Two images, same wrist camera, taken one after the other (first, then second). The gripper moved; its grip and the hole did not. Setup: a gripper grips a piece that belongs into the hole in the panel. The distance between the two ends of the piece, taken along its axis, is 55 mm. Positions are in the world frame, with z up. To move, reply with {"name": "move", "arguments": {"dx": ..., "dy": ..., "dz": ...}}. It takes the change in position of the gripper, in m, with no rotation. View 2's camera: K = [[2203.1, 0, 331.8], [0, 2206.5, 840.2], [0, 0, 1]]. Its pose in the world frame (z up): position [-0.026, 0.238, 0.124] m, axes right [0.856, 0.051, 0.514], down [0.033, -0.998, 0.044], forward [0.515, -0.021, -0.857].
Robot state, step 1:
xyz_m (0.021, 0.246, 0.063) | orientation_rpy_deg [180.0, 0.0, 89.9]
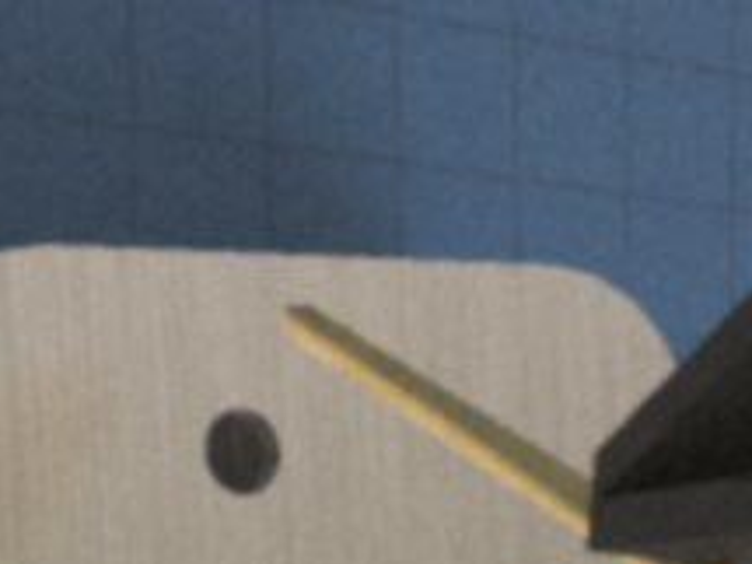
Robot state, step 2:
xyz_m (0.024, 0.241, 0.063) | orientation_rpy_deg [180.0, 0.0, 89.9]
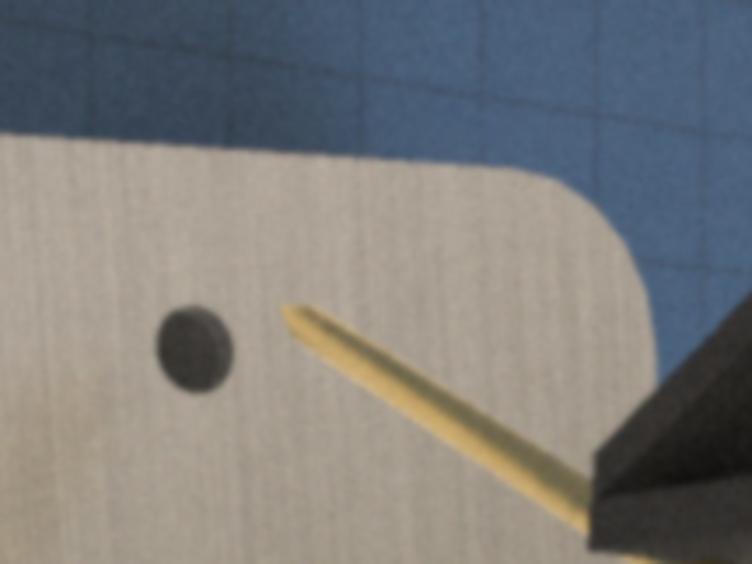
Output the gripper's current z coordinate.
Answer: 0.063 m

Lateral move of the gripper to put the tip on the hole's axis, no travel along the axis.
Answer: {"name": "move", "arguments": {"dx": 0.001, "dy": 0.000, "dz": 0.000}}

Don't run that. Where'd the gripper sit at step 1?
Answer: (0.021, 0.246, 0.063)
